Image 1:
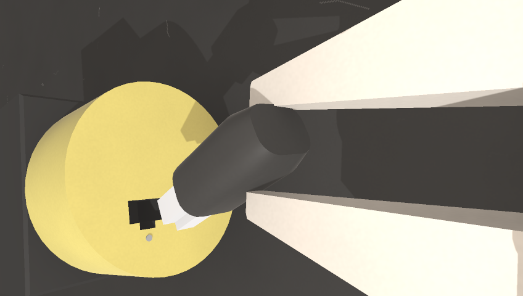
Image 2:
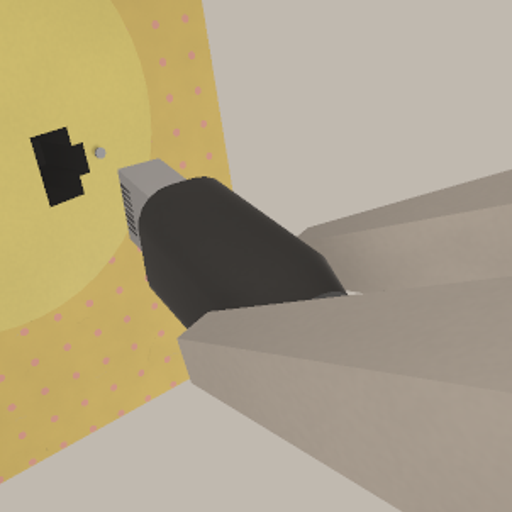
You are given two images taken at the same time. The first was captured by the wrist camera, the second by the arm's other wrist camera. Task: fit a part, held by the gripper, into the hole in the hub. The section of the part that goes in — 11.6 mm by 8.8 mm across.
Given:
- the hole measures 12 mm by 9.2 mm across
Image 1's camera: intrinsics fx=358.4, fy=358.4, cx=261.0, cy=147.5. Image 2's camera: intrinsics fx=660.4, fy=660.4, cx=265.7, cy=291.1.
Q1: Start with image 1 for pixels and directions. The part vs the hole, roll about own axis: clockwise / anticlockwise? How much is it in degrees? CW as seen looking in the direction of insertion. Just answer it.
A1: 1° anticlockwise

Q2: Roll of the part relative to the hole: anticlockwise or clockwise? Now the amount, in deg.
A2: 1° anticlockwise

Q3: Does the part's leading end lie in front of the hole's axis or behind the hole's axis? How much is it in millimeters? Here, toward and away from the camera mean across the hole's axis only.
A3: 3.2 mm in front

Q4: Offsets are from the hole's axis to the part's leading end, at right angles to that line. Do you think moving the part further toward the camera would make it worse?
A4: Yes

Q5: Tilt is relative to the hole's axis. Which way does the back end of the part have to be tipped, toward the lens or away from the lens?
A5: Away from the lens

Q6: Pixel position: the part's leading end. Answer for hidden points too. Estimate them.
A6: (179, 209)

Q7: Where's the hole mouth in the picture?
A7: (146, 210)

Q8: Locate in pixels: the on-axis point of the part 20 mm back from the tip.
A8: (216, 180)

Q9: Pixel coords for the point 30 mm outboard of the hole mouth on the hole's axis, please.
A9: (210, 201)

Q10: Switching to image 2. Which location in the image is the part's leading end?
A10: (143, 198)

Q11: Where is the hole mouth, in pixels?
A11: (58, 167)

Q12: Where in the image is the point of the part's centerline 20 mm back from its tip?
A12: (204, 253)

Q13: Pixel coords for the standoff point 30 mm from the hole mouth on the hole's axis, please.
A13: (171, 187)

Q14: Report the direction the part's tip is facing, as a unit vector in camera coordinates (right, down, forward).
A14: [-0.53, -0.46, 0.71]

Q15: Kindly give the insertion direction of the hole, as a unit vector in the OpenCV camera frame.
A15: [-0.73, -0.22, 0.64]

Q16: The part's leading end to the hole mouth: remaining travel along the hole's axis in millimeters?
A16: 21.1 mm

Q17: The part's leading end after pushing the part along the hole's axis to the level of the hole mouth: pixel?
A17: (68, 183)

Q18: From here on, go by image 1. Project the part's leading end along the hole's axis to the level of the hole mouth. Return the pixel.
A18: (137, 214)

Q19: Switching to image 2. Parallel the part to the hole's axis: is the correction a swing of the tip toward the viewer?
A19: Yes

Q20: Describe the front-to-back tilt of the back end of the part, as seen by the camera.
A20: Leaning toward the camera

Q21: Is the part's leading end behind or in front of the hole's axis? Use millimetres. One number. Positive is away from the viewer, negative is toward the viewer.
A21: 2.4

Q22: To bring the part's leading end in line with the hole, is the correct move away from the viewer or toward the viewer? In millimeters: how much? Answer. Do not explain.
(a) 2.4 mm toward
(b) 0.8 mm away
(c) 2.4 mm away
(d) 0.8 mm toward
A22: a
